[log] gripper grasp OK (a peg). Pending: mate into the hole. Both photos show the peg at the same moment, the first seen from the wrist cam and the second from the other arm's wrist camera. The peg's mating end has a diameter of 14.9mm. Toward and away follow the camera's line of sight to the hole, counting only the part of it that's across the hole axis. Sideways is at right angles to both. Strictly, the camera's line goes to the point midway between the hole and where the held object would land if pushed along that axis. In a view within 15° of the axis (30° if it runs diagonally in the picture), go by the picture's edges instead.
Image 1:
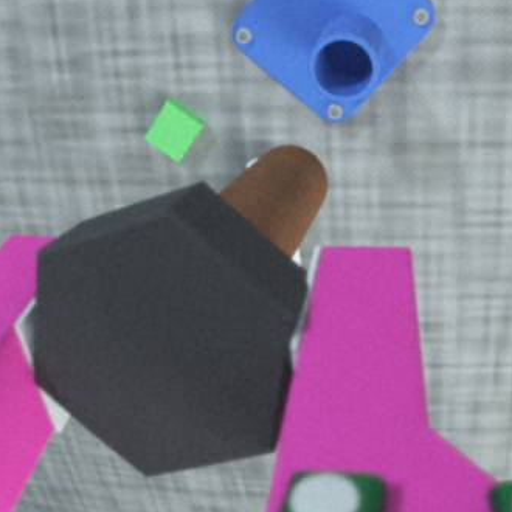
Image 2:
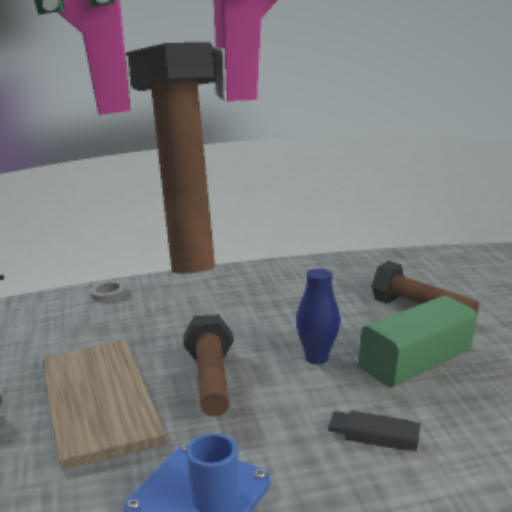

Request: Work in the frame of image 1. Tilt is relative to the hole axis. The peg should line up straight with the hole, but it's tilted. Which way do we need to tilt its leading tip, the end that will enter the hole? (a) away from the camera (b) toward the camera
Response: b
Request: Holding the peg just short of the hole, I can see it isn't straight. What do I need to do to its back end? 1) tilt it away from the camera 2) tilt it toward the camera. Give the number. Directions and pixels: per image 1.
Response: 1
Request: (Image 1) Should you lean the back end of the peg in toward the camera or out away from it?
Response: away
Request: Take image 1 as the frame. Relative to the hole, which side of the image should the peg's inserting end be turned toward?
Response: Left
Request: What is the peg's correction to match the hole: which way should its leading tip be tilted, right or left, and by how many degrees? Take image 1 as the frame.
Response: Left, 4.7 degrees
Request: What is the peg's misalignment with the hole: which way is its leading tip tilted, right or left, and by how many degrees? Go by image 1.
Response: Right, 4.7 degrees
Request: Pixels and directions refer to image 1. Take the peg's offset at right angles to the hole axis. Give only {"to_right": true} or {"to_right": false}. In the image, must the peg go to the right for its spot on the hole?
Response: {"to_right": true}
